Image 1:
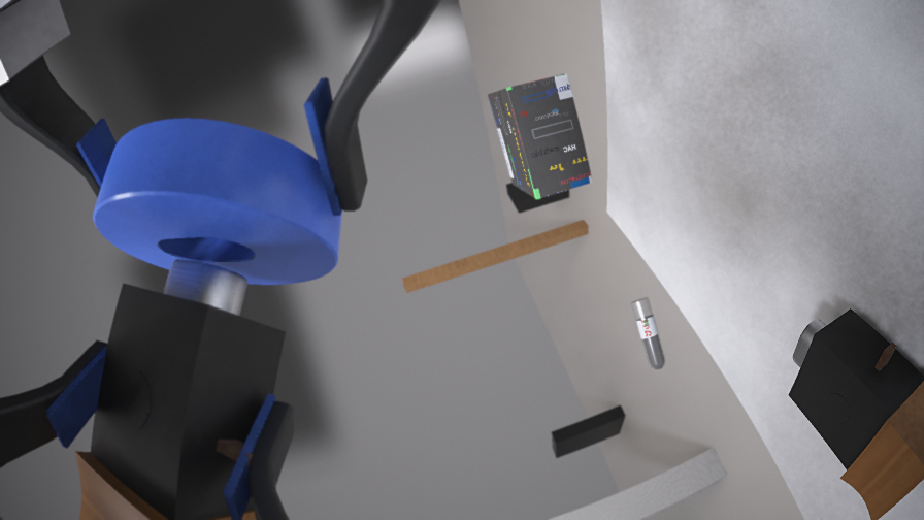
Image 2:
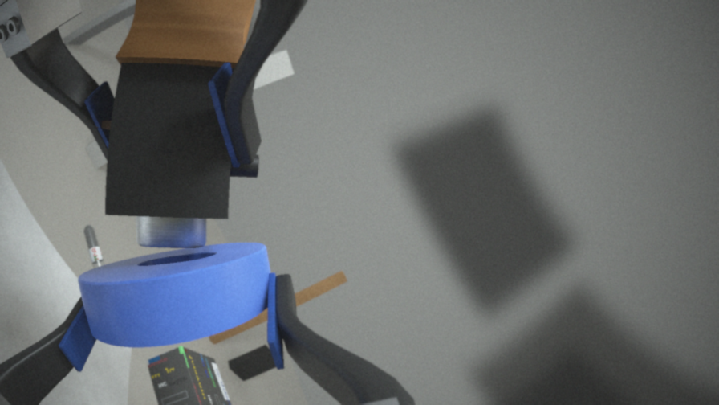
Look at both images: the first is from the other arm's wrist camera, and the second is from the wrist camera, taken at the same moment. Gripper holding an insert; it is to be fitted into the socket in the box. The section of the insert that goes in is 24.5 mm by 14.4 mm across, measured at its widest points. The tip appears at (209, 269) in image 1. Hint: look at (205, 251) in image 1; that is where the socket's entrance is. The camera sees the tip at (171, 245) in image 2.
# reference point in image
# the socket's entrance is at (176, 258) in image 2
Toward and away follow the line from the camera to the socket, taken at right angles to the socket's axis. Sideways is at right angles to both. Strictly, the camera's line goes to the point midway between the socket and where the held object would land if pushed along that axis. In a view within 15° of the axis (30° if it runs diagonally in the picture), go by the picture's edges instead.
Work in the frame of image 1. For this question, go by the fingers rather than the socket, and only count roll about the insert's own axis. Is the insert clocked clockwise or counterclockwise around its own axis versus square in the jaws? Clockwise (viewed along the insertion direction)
counterclockwise
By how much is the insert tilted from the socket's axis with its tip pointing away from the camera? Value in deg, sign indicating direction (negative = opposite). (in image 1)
-6
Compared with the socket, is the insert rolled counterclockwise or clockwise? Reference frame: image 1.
counterclockwise
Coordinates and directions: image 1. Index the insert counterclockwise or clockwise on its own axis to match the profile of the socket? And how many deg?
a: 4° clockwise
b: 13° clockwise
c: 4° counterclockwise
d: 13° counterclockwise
b
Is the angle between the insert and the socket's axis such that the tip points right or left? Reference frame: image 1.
right
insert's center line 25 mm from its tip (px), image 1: (185, 366)
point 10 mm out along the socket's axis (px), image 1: (199, 289)
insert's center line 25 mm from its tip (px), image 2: (173, 168)
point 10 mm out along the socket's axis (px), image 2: (171, 228)
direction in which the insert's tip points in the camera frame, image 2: [-0.03, 1.00, 0.00]
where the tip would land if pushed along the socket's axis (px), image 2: (173, 258)
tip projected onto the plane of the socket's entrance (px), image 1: (212, 252)
